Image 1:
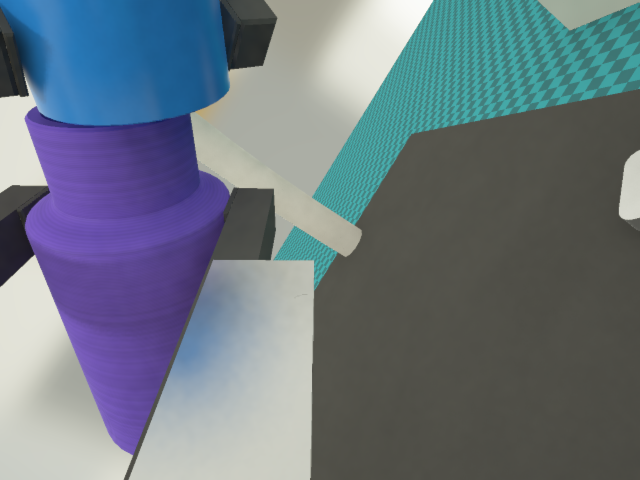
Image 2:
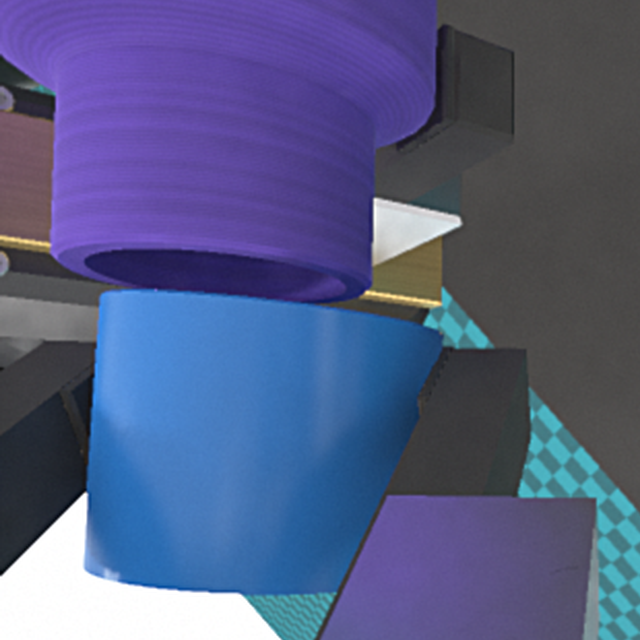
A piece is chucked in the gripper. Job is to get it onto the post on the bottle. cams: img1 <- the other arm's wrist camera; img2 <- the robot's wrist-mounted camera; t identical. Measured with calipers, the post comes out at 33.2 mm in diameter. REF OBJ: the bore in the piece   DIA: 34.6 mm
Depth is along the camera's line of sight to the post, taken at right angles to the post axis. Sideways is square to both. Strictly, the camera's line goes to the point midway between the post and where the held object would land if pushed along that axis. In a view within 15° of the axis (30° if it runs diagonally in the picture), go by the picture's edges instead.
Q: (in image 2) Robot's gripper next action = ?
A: Swing the piece's back end 2 degrees to the right and 4 degrees toward the viewer, pivoting on its leading end. Shift the piece 6.8 mm to the left and 3.5 mm toward the viewer. Then guide it straight on.
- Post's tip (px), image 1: (110, 105)
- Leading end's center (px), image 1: (139, 92)
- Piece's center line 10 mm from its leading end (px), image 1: (126, 42)
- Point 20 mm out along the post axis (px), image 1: (85, 2)
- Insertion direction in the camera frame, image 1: [-0.02, 0.85, 0.53]
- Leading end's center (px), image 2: (284, 317)
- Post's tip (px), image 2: (222, 278)
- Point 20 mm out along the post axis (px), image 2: (217, 448)
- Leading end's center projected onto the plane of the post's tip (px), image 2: (285, 289)
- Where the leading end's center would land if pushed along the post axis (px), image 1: (142, 108)
